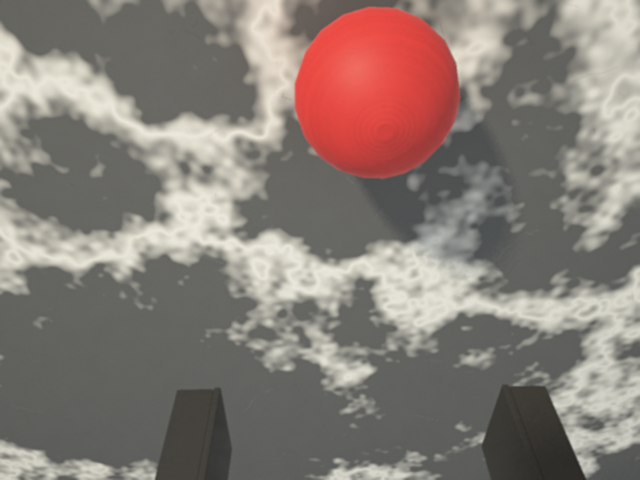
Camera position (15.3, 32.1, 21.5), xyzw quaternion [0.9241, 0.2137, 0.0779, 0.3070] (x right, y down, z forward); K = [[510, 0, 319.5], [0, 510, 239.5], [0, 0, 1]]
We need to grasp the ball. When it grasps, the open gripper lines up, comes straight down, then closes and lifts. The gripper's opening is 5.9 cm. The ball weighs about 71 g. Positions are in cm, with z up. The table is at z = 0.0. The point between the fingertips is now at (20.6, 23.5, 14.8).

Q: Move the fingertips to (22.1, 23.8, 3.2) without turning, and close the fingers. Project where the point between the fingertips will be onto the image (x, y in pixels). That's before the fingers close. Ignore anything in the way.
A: (373, 174)

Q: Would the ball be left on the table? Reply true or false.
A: true

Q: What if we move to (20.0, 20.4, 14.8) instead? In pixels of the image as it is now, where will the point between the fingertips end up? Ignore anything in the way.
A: (278, 478)

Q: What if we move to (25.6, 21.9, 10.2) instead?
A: (453, 358)

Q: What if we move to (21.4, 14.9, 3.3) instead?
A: (271, 309)

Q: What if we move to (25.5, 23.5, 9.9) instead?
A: (478, 323)

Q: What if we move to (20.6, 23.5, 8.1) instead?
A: (343, 237)

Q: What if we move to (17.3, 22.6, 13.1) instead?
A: (216, 344)
